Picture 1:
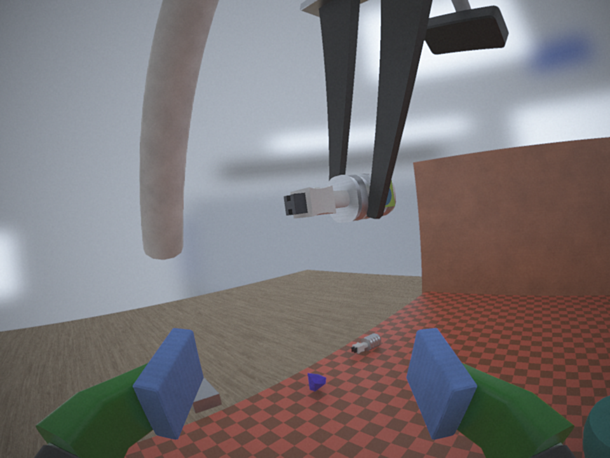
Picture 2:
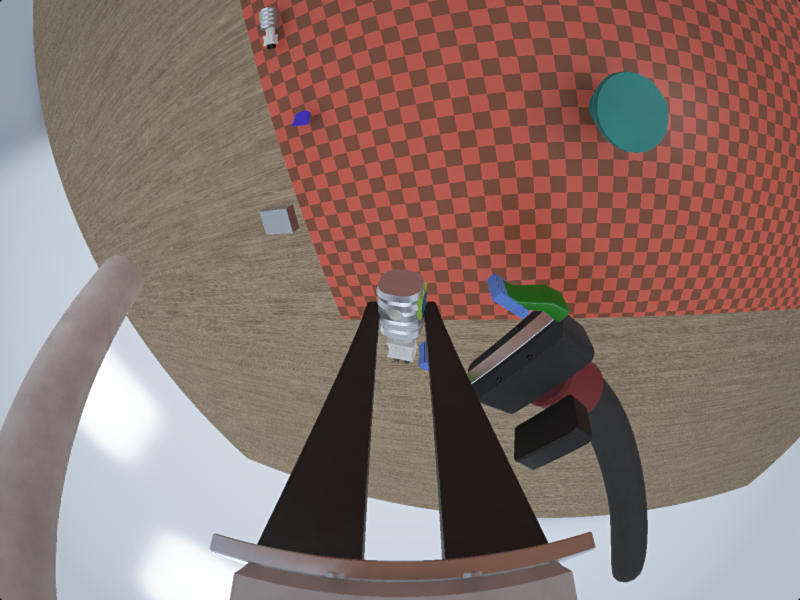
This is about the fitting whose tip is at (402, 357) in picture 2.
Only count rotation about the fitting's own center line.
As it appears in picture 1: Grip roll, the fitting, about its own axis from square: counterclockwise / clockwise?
Counterclockwise
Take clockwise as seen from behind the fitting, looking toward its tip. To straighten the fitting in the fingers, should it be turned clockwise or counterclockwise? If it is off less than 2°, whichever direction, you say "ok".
Counterclockwise
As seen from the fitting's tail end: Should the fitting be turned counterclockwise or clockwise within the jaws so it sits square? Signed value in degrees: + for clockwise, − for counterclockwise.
-15
